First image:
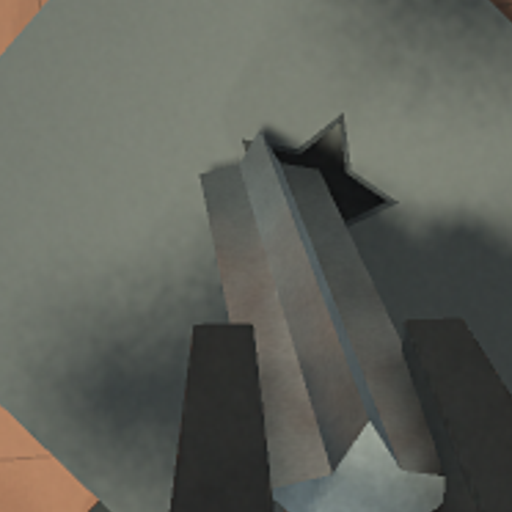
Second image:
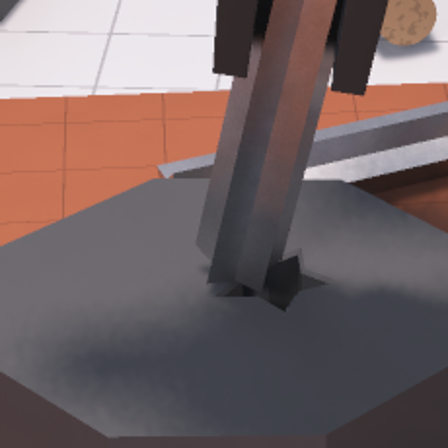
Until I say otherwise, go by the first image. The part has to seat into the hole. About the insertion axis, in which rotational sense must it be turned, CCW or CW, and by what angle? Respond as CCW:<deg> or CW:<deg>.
CW:21

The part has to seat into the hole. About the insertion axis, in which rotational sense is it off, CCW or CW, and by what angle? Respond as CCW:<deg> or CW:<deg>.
CCW:21

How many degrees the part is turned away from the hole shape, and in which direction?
21° counterclockwise

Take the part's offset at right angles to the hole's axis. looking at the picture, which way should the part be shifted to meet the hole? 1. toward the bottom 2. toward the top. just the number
1

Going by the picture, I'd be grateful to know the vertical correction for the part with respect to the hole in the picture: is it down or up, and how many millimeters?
Down, 1.1 mm

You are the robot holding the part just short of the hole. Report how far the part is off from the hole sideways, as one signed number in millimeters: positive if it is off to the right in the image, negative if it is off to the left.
-7.2 mm

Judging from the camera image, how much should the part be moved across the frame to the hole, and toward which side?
7.2 mm toward the right

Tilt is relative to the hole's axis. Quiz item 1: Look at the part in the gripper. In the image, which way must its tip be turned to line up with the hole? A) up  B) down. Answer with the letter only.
B

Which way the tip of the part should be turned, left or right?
It should be turned to the right.

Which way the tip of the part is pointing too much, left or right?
It points too much to the left.
